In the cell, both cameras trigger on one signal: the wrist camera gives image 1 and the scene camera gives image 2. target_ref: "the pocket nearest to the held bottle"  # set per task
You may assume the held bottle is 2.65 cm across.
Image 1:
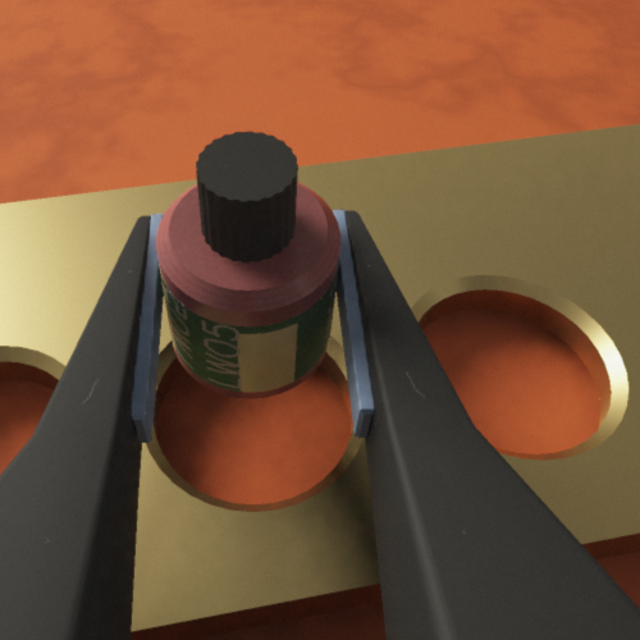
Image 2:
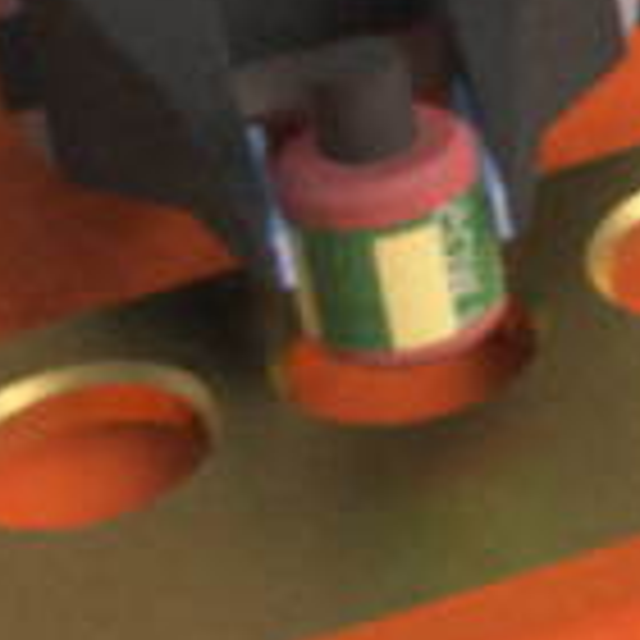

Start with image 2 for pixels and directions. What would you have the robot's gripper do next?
Tilt the held bottle's tail end 3.6° to the near side, pivoting on its bottom. Move the held bottle 8.1 mm to the far side. Then guide it straight in.
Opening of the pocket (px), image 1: (253, 398)
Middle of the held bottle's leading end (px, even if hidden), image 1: (250, 332)
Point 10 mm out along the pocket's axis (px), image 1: (252, 363)
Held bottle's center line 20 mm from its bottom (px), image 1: (249, 258)
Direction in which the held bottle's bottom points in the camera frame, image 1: [0.02, 0.69, 0.72]
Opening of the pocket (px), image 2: (406, 341)
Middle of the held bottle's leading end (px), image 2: (407, 327)
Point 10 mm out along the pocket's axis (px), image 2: (394, 277)
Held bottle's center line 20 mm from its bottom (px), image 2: (380, 192)
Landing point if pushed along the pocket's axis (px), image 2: (416, 373)
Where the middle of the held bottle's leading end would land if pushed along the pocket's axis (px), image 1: (251, 357)
